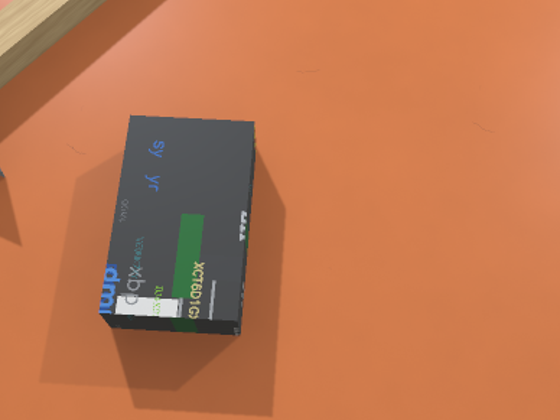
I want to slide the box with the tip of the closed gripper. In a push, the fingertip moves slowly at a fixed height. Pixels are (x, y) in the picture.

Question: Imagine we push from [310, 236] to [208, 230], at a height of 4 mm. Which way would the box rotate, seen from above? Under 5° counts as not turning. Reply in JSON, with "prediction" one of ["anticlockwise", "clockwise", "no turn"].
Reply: {"prediction": "no turn"}
